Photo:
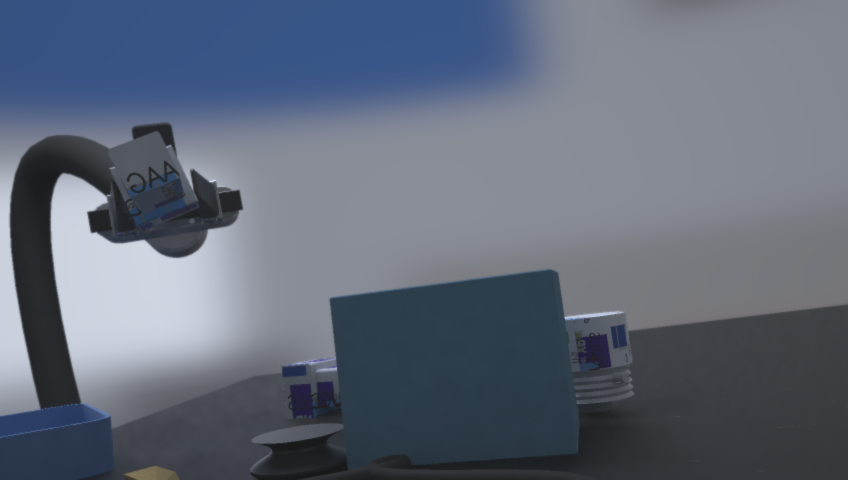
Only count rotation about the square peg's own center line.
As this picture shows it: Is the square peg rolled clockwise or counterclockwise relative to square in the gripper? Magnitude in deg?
Counterclockwise, 15°

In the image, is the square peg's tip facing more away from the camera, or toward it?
Toward

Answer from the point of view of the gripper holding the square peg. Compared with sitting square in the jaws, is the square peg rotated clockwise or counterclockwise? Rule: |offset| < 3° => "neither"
Clockwise

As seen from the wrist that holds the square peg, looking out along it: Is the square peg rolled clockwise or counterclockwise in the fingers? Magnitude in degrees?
Clockwise, 15°
